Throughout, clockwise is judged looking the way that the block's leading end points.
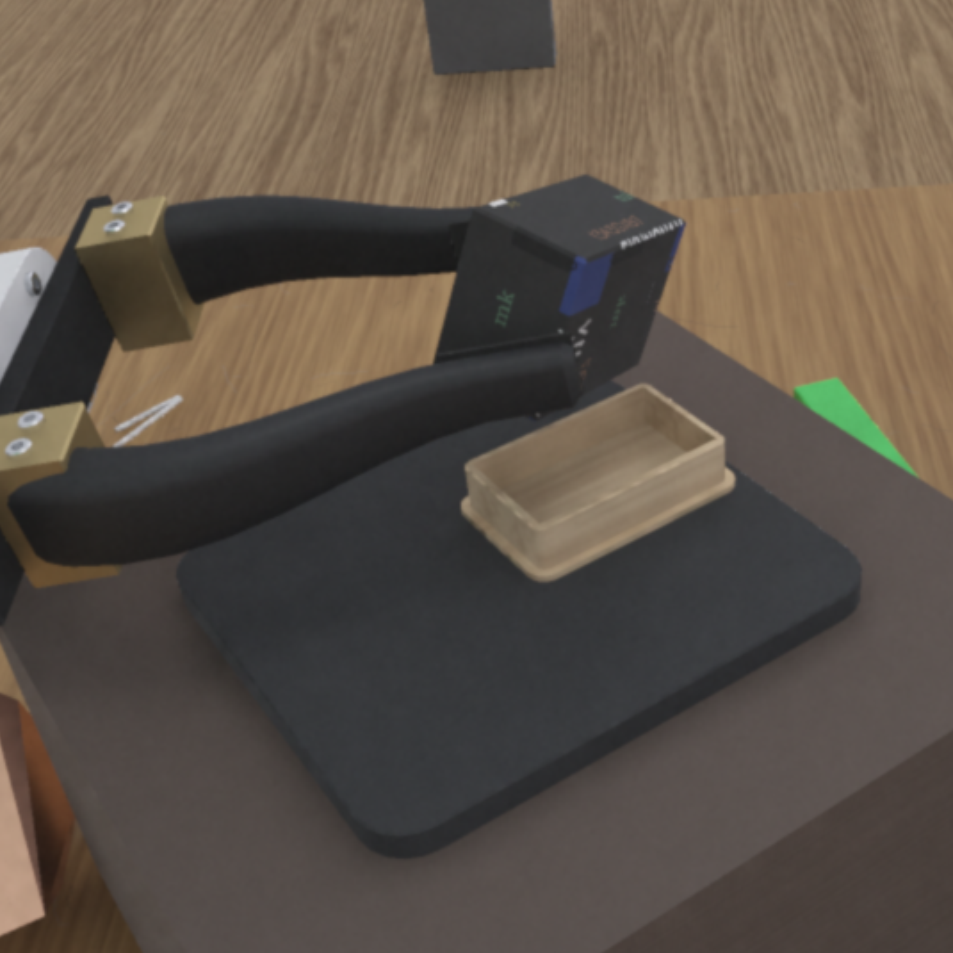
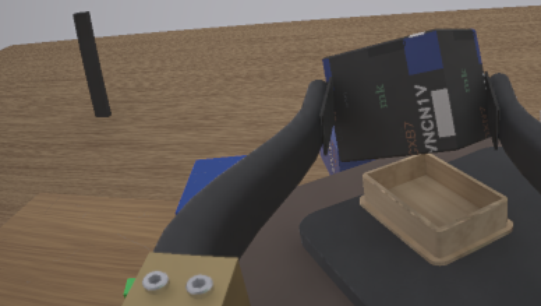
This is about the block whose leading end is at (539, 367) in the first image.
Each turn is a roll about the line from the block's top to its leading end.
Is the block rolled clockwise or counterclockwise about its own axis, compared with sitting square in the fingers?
clockwise

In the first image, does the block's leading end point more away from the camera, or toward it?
away

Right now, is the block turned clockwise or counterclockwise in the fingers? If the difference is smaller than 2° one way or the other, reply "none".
clockwise
